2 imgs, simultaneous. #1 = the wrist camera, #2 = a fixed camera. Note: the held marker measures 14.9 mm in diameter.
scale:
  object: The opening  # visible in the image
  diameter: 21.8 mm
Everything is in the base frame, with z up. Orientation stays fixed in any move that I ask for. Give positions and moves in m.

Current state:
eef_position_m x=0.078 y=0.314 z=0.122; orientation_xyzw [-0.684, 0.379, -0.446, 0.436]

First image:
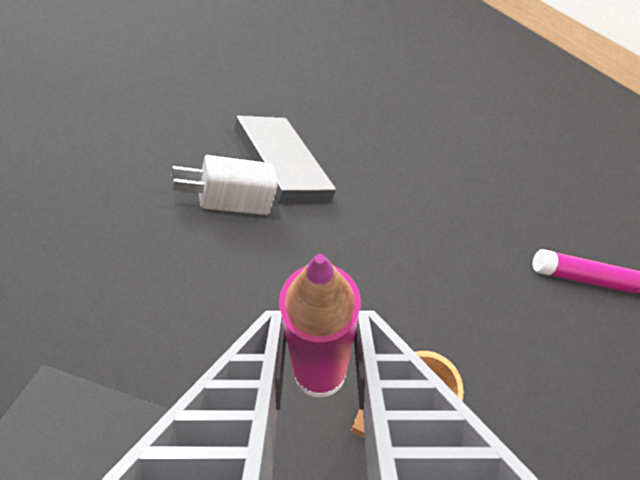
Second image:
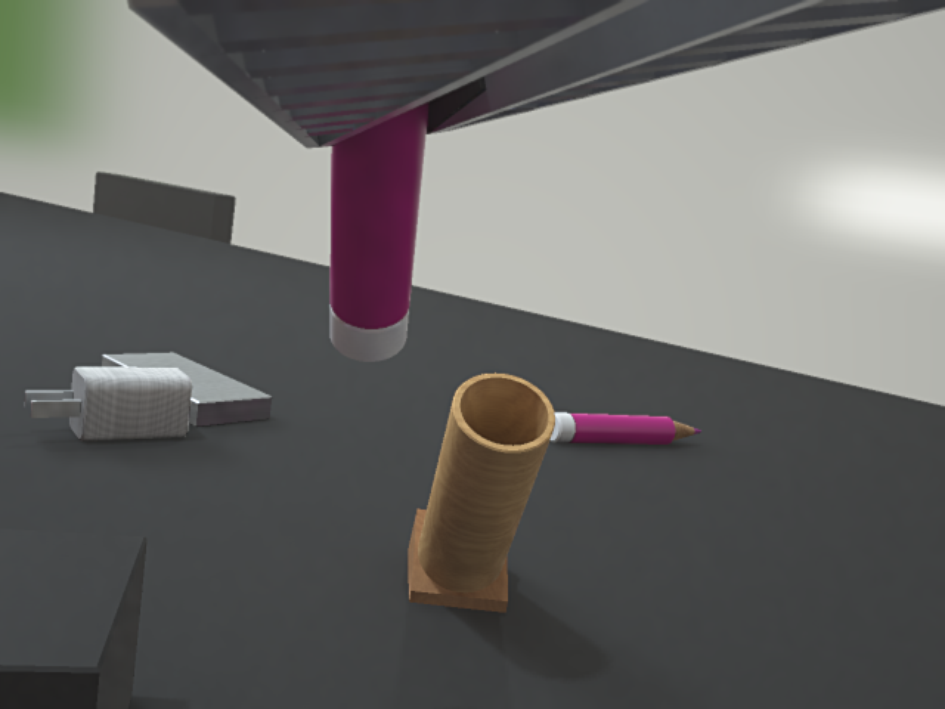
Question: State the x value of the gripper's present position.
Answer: 0.078
